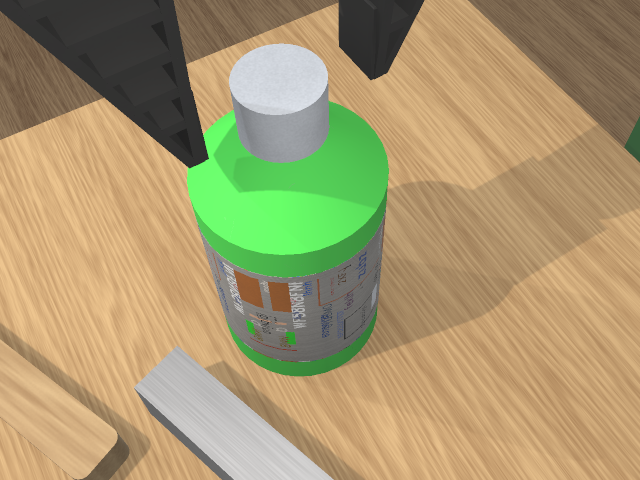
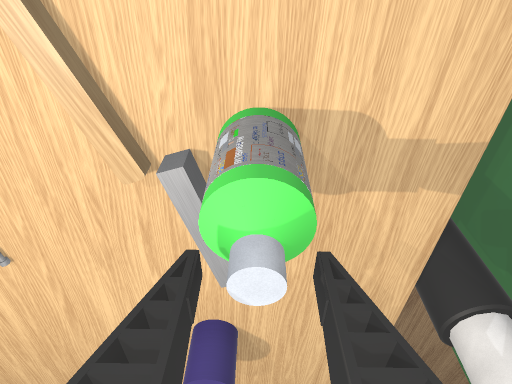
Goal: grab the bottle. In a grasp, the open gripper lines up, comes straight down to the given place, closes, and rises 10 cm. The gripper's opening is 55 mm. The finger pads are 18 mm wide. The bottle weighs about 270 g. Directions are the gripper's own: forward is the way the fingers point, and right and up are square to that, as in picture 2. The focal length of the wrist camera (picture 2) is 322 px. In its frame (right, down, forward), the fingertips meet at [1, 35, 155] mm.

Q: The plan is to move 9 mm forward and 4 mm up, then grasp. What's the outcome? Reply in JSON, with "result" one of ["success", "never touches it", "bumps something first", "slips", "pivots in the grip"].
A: {"result": "success"}
